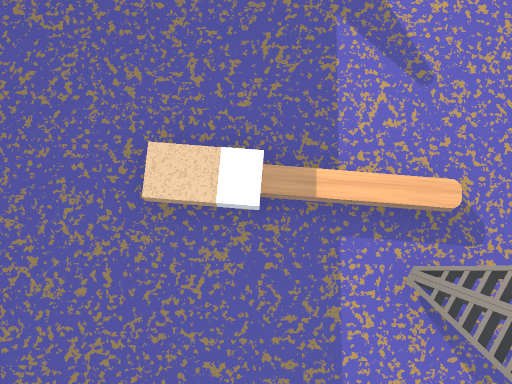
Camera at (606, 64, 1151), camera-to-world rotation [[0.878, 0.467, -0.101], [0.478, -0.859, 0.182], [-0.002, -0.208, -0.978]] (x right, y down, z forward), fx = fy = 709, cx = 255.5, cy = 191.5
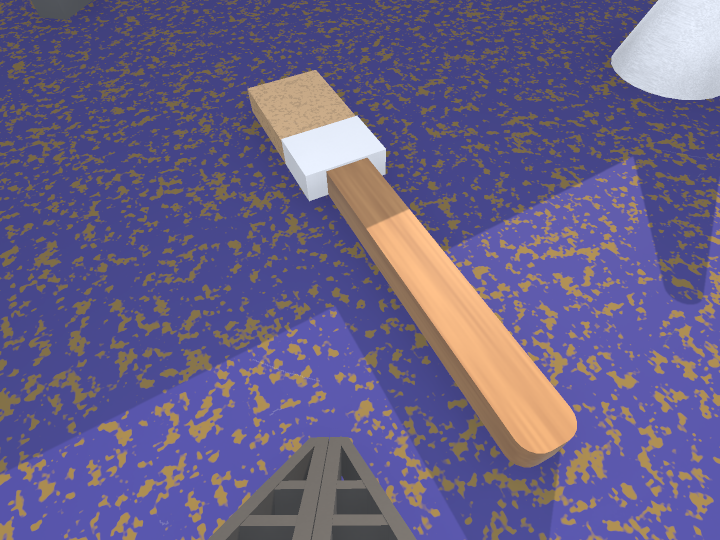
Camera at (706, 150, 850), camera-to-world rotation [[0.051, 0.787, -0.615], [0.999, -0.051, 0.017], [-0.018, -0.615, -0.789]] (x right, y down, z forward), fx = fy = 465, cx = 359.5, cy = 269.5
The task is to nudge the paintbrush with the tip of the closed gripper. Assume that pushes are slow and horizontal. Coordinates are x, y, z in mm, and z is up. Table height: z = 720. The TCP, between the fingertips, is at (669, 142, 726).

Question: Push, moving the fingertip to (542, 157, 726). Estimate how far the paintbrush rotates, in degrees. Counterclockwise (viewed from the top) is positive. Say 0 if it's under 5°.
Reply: 0
